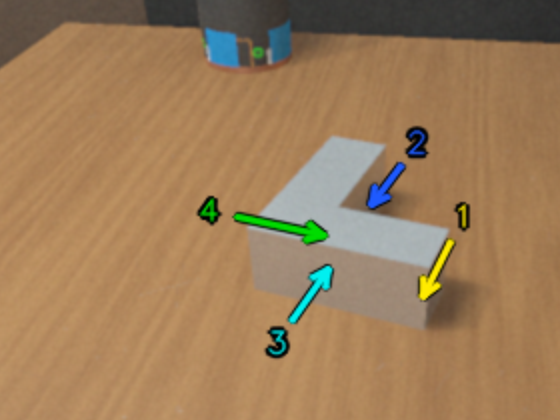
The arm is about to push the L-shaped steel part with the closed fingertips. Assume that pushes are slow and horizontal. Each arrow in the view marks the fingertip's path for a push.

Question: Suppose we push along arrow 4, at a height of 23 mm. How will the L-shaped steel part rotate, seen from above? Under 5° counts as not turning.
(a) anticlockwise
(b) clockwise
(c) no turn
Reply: a
